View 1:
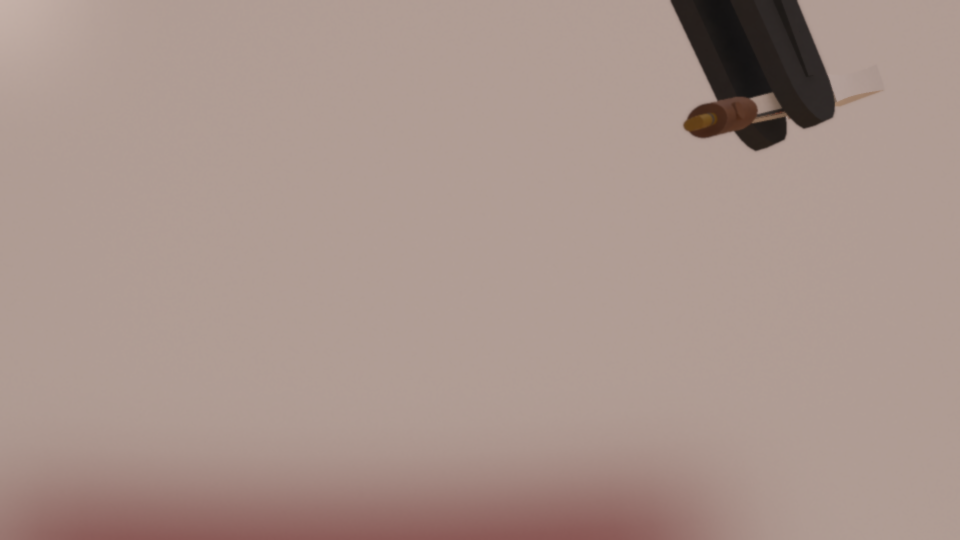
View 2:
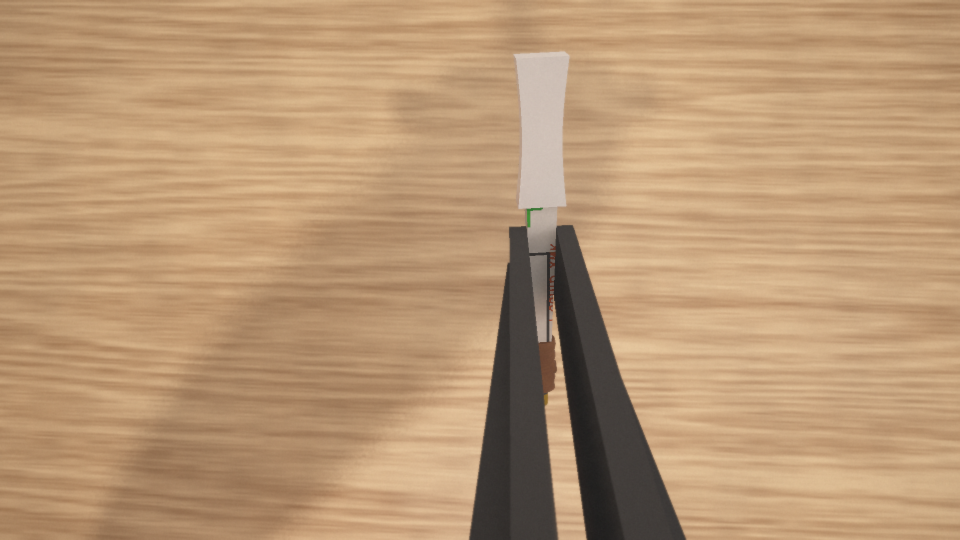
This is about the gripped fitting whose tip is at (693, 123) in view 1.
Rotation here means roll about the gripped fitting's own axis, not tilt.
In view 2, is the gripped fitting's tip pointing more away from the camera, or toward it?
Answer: away
